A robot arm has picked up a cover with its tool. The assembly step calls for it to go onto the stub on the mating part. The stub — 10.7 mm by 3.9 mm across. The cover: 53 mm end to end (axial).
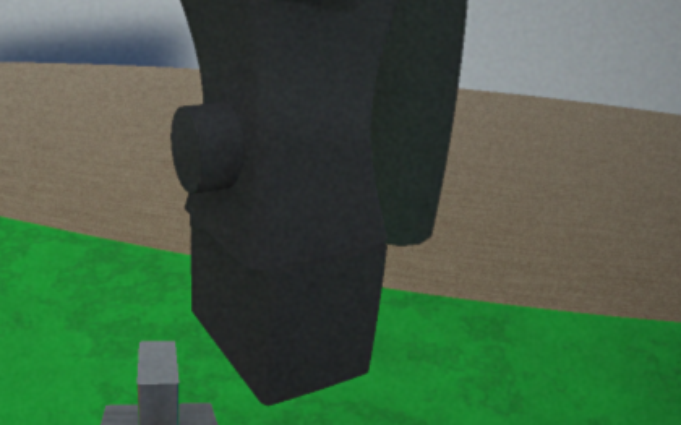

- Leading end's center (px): (273, 341)
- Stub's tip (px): (157, 361)
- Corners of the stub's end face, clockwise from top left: (139, 341), (174, 341), (179, 383), (136, 384)
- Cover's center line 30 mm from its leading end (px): (283, 32)
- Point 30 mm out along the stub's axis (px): (151, 59)
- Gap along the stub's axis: 2.2 mm
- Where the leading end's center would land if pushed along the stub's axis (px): (273, 361)
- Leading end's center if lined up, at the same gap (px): (157, 341)

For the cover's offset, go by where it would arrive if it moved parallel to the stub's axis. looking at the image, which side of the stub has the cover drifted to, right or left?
right

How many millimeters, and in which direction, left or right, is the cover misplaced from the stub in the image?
11.7 mm, right

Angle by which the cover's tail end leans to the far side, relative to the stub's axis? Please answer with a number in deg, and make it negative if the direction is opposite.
-12

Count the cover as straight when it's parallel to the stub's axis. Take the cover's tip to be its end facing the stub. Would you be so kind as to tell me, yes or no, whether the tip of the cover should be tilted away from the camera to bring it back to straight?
No

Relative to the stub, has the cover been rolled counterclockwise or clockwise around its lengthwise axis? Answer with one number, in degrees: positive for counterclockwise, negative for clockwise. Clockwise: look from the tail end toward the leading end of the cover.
+17
